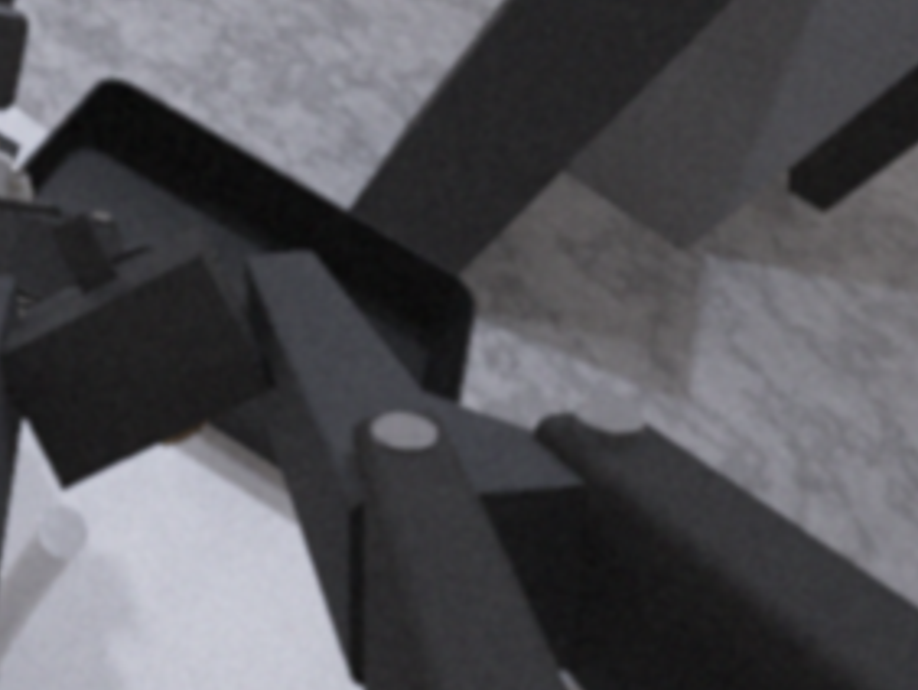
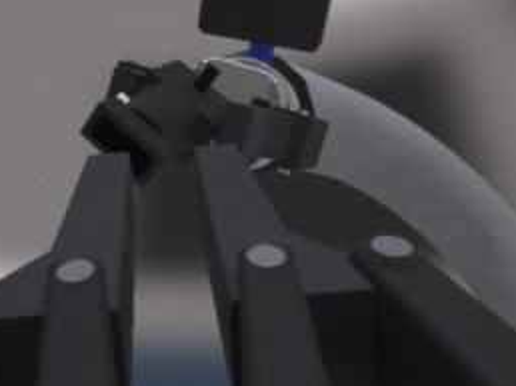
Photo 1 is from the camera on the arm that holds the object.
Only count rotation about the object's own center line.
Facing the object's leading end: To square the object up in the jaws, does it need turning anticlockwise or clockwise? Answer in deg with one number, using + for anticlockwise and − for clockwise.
23

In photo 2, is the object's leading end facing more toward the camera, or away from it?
toward

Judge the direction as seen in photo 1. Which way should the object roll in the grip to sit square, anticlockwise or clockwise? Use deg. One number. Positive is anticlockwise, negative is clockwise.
-23

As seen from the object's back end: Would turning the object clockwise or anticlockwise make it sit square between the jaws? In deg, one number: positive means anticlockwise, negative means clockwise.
-23

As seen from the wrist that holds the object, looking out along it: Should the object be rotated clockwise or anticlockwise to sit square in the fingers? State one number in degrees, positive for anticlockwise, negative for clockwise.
-23
